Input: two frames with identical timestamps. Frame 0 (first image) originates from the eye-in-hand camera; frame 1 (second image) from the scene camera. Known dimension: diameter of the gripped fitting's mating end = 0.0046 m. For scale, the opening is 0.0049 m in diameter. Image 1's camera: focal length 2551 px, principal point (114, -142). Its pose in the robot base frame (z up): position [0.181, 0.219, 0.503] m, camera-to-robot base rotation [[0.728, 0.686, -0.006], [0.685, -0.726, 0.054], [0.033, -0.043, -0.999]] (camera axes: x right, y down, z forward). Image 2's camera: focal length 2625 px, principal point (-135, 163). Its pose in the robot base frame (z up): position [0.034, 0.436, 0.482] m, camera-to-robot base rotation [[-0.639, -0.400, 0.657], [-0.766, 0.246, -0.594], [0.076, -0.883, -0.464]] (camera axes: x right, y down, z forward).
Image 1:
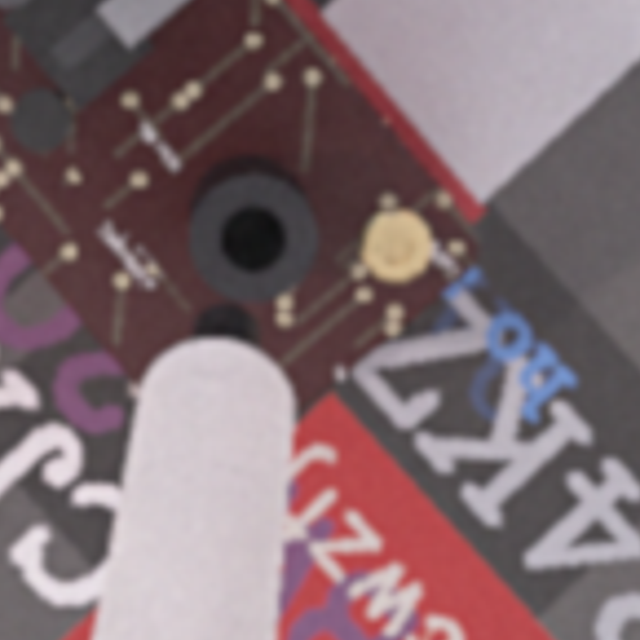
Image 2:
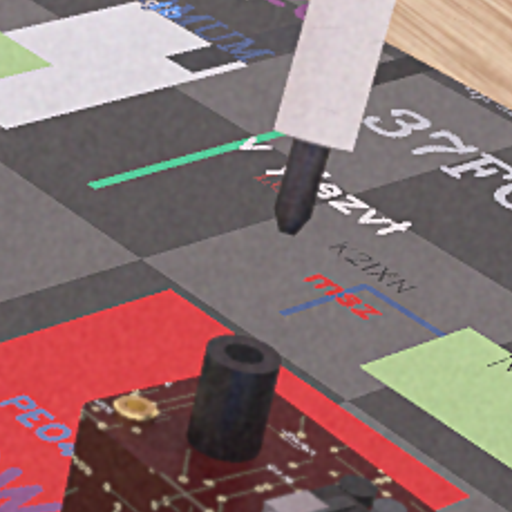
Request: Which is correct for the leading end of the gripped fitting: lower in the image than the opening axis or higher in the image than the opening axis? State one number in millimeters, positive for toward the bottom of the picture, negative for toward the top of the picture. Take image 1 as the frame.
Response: +3
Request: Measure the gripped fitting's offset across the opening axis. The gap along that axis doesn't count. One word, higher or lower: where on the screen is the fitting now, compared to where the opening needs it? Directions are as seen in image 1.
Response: lower
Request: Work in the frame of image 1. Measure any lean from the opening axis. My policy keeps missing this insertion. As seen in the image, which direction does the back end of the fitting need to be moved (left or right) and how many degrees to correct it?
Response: Right, 4.9 degrees
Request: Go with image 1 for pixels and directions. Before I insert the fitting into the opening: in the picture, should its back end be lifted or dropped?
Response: Lifted
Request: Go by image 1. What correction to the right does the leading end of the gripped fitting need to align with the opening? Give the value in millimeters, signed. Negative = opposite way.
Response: +2
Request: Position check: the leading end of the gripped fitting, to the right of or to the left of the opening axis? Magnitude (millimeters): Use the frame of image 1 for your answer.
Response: left, 2 mm
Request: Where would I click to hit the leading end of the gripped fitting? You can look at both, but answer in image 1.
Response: (229, 314)
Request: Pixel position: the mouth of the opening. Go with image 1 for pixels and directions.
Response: (253, 239)
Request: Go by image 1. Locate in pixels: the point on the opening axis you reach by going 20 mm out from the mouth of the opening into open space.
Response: (262, 286)
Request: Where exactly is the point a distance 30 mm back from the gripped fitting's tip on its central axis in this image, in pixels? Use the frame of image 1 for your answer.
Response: (192, 581)
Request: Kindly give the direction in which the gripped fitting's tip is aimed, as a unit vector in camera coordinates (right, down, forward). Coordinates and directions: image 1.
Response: [0.11, -0.33, 0.94]
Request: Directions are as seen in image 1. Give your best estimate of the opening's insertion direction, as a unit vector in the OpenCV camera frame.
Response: [0.03, -0.01, 1.00]
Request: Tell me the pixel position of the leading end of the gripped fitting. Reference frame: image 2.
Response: (286, 233)
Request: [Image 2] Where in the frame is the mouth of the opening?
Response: (244, 353)
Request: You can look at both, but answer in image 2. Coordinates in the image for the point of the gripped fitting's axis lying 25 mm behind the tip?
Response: (343, 33)
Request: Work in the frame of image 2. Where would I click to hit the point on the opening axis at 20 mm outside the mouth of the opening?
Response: (277, 208)
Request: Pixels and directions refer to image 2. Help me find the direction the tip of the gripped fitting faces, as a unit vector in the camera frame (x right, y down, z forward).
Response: [-0.25, 0.96, 0.11]
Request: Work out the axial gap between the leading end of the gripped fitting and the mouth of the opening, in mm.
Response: 16 mm
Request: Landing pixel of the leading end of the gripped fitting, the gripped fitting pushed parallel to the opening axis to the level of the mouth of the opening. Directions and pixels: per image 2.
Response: (260, 346)
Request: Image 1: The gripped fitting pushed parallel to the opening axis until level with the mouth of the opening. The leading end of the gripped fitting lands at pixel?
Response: (225, 274)
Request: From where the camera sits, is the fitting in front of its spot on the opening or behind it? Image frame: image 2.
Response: behind
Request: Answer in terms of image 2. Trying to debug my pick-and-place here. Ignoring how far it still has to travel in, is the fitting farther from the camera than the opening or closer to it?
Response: Farther
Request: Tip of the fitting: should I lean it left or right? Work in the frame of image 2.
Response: Right.
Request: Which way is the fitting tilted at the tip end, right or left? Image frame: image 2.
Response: Left
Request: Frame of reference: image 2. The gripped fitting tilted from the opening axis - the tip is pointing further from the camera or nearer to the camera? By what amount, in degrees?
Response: nearer, 19.3 degrees
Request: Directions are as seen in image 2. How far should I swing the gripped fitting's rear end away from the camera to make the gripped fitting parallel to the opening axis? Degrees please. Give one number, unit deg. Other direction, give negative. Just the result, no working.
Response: -19.3
